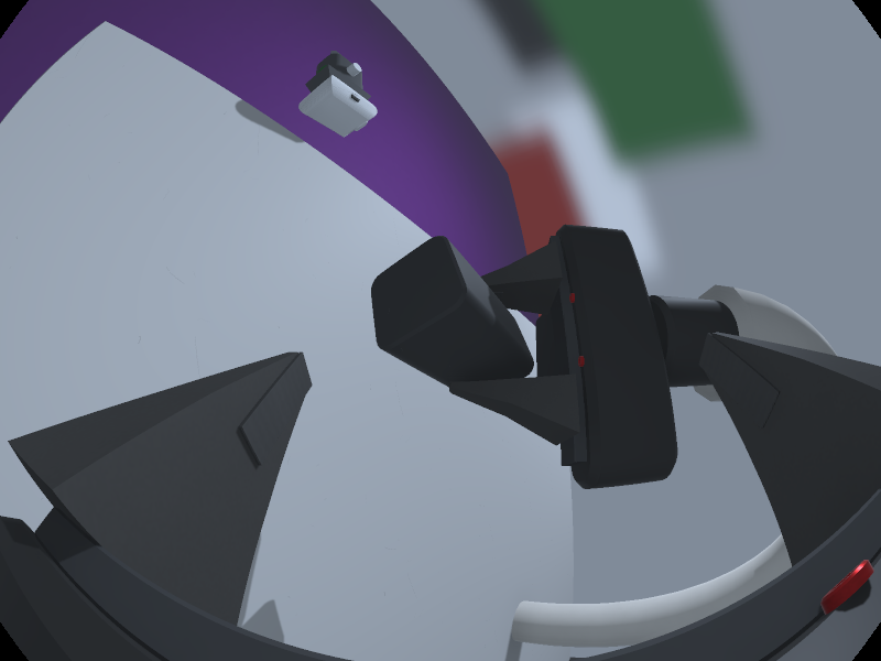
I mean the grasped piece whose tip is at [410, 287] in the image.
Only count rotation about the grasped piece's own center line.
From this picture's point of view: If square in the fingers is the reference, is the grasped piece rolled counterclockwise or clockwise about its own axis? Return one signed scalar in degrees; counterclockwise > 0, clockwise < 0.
19
